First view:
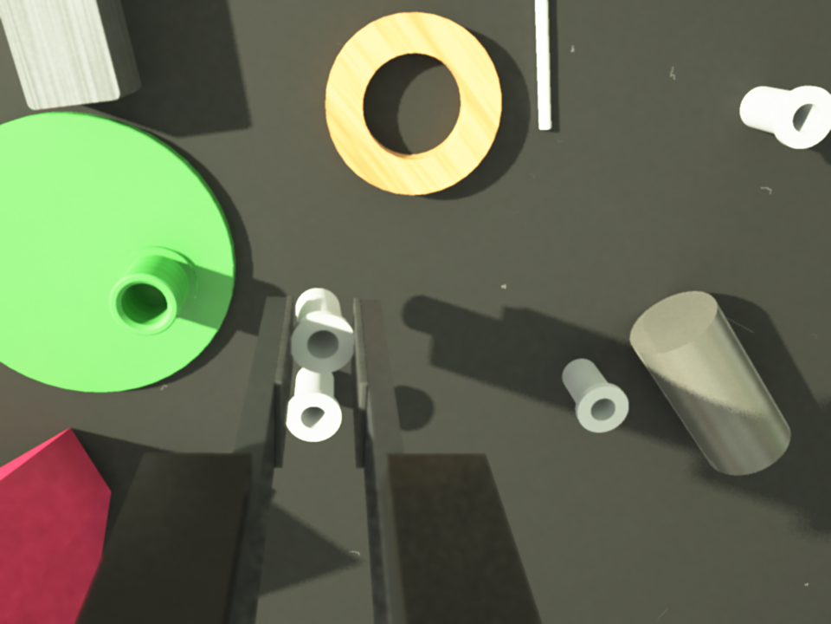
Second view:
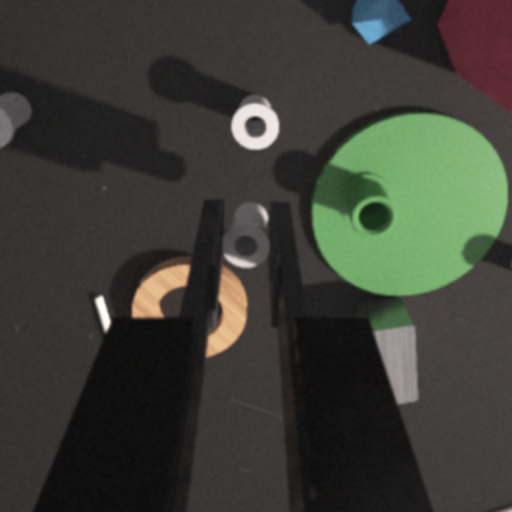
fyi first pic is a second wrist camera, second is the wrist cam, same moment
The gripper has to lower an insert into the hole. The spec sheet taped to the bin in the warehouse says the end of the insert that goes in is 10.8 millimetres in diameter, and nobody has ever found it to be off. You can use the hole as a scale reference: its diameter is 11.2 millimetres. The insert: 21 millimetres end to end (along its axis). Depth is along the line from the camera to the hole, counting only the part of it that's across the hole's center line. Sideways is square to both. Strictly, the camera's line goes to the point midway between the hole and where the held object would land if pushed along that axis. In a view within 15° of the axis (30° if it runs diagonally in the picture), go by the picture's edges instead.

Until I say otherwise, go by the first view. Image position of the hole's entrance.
[143, 305]

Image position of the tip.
[318, 308]

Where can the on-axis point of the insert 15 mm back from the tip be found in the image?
[321, 333]

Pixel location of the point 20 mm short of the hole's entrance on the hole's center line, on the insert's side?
[122, 339]

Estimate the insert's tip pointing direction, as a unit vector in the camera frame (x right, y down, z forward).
[-0.17, -0.39, 0.91]

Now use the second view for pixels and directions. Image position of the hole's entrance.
[374, 217]

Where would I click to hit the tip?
[251, 217]

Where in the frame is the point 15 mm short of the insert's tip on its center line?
[247, 236]

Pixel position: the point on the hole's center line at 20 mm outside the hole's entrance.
[386, 244]

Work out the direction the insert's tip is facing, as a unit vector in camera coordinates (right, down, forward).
[-0.03, -0.40, 0.92]

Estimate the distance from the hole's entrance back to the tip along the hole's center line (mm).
0.5

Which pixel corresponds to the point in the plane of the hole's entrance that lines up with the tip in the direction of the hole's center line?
[251, 216]

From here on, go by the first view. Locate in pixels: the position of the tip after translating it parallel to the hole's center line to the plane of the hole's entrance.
[318, 307]

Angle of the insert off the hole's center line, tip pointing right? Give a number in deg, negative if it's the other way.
-3.9

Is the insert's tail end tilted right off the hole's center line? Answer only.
yes

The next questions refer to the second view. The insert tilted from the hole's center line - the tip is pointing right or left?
right

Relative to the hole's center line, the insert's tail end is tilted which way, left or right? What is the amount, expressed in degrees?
3.7° left
